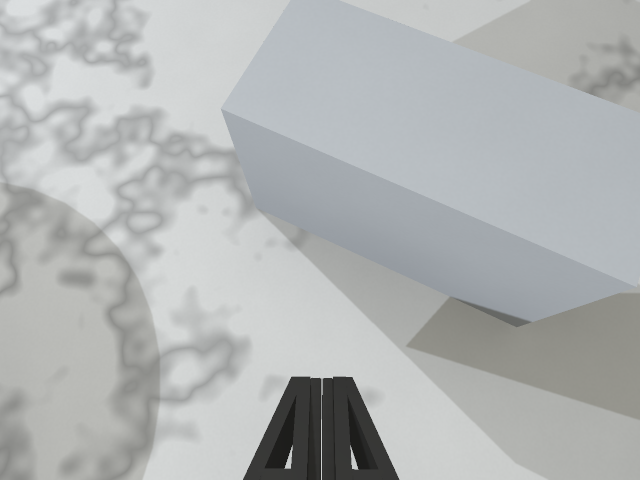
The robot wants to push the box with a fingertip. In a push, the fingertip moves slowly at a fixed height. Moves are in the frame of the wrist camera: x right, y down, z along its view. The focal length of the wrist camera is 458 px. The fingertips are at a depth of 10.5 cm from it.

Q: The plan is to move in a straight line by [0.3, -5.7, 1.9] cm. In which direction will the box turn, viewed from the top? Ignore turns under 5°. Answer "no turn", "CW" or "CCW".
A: CW

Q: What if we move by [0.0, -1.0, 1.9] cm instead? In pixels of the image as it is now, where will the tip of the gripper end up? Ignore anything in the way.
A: [321, 331]

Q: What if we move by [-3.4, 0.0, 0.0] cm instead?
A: [175, 392]

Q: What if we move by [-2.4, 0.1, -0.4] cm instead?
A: [211, 401]

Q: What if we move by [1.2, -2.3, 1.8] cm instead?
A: [365, 286]
